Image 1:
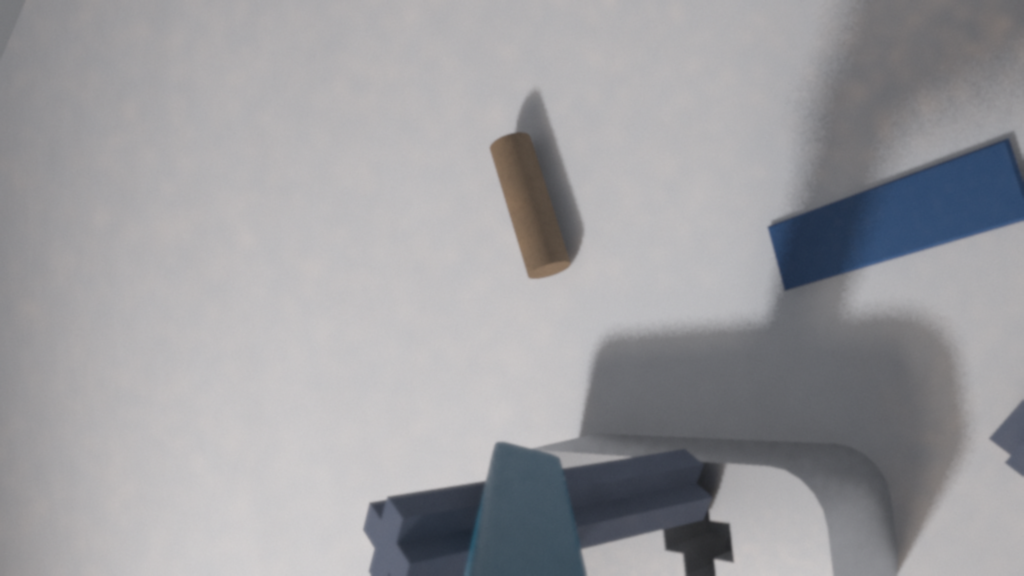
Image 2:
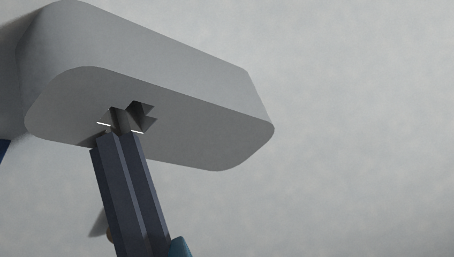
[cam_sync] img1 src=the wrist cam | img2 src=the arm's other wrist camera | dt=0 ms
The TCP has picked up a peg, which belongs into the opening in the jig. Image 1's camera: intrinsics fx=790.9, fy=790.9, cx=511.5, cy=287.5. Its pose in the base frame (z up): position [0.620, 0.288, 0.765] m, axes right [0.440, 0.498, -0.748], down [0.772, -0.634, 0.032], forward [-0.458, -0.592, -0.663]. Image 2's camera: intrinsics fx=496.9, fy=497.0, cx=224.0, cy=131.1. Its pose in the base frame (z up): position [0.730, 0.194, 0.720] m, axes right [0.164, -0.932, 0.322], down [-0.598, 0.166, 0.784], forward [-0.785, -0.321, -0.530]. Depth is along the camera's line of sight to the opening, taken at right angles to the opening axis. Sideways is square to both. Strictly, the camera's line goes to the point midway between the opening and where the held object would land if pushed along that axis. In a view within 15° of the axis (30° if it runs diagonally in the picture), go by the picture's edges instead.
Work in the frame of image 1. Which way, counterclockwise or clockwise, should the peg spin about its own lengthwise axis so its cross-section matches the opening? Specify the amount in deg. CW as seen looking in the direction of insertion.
Counterclockwise, 31 degrees
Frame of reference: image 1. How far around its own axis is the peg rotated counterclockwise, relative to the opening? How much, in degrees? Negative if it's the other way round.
-31
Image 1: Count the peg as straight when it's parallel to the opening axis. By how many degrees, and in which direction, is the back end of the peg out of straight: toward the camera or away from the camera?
3°, away from the camera
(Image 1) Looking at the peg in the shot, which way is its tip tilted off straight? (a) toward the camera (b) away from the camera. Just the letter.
a
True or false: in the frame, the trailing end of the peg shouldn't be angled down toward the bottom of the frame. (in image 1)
False
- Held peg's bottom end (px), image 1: (682, 486)
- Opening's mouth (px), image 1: (696, 537)
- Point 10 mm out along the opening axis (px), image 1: (668, 548)
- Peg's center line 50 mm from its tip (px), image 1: (498, 523)
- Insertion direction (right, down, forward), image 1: [0.75, -0.03, 0.66]
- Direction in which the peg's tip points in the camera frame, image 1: [0.80, 0.01, 0.59]
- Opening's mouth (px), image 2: (128, 120)
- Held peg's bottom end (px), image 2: (114, 143)
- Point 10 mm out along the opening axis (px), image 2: (135, 145)
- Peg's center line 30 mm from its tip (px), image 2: (137, 225)
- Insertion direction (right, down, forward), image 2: [-0.32, -0.78, 0.53]
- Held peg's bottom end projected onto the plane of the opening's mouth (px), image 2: (113, 141)
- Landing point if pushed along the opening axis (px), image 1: (684, 485)
